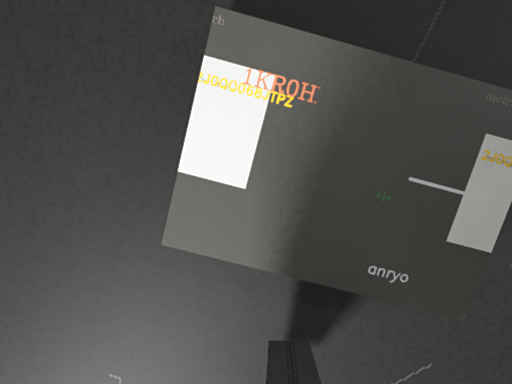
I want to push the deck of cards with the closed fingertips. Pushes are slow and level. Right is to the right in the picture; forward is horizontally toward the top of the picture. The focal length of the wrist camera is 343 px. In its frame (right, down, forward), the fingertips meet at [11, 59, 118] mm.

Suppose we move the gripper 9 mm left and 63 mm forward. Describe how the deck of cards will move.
It slides, and turns clockwise by about 30° (seen from above).

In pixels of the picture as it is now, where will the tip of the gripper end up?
[263, 181]
